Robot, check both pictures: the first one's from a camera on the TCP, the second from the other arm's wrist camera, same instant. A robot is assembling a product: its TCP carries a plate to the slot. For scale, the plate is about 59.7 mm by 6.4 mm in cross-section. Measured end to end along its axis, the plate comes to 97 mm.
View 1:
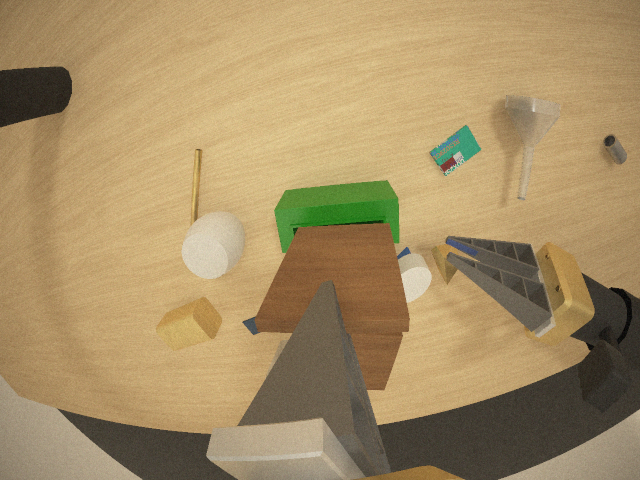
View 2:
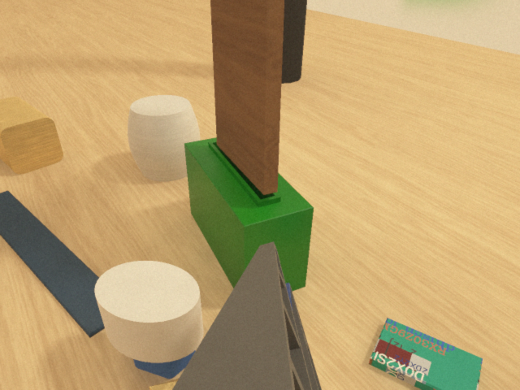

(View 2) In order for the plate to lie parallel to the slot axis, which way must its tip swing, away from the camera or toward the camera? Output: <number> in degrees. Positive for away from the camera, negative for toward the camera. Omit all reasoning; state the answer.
4
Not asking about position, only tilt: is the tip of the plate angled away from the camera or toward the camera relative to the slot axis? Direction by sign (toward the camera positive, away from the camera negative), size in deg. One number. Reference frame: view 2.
4
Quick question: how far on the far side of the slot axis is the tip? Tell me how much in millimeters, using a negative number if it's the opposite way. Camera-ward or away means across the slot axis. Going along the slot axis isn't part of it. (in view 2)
-3.4
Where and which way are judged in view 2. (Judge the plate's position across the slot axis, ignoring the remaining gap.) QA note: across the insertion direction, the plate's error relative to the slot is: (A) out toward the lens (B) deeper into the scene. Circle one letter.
A
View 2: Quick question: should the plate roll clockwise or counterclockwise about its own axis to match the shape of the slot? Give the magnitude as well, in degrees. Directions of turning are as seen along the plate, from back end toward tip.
counterclockwise, 1°
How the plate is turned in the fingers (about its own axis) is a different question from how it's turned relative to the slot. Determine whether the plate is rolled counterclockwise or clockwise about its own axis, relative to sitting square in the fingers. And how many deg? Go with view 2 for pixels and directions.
clockwise, 12°
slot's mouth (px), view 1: (338, 228)
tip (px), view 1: (343, 229)
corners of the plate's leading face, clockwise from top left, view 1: (298, 227), (389, 222), (389, 232), (299, 235)
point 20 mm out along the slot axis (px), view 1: (338, 242)
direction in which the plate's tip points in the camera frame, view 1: [0.12, -0.42, 0.90]
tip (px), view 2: (243, 165)
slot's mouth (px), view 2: (240, 166)
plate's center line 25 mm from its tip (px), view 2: (243, 115)
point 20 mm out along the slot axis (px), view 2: (239, 128)
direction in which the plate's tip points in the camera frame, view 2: [-0.01, 0.87, 0.49]
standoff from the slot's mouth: 2.2 mm
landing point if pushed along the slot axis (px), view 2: (243, 169)
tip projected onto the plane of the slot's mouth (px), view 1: (343, 228)
